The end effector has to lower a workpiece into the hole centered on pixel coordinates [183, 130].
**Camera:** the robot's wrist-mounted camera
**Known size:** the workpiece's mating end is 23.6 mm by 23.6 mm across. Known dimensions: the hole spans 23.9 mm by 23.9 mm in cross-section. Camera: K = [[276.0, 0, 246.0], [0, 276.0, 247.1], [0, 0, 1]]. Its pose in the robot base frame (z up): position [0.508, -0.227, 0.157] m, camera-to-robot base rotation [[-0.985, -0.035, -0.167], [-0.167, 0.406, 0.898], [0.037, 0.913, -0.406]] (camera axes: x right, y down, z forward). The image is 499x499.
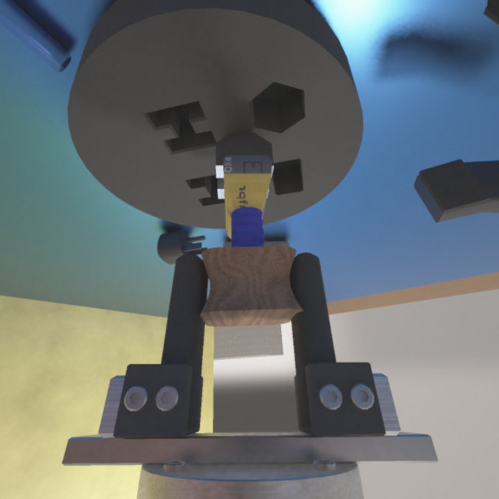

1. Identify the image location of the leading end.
[242, 141]

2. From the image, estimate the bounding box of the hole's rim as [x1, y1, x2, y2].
[146, 103, 215, 152]

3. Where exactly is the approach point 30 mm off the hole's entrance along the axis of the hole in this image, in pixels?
[179, 183]

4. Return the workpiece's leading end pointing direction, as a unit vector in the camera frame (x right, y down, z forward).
[-0.04, -0.92, 0.39]

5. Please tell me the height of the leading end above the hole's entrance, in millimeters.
2 mm

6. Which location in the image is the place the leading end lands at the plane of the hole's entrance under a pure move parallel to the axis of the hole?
[241, 138]

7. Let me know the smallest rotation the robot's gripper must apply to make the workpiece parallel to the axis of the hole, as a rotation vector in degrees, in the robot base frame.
[1, 0, 0]

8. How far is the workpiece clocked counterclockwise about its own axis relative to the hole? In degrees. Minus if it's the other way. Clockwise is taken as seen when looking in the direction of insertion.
-16

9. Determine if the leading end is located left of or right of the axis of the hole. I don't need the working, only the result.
right

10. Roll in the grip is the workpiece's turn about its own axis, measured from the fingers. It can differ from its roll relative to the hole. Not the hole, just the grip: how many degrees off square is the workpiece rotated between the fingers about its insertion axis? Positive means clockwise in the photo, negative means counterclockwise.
3°

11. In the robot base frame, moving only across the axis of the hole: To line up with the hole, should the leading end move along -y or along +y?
-y

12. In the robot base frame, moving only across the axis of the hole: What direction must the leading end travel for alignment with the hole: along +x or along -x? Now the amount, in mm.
+x, 27 mm

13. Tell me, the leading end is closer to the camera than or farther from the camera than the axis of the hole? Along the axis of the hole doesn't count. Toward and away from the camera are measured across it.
farther

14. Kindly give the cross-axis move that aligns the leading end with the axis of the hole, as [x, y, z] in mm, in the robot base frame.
[27.4, -1.2, 0.0]

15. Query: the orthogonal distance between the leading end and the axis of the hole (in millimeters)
27 mm
